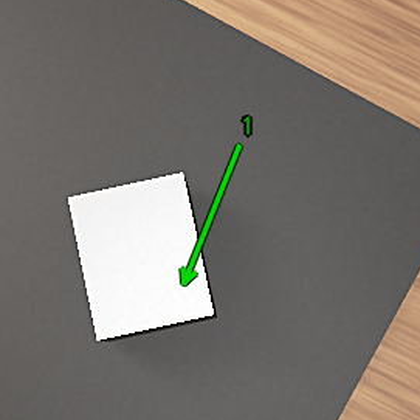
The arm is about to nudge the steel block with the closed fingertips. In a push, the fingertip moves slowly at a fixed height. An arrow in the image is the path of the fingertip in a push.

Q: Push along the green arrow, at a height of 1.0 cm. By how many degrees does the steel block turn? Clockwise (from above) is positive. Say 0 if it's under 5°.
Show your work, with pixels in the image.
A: The push goes from [239, 146] to [184, 283].
In the image, it goes mostly down.
The center of mass is at [145, 259].
The push's line passes right of the center of mass.
Pushing down, right of the center of mass, turns it clockwise.
Answer: 18
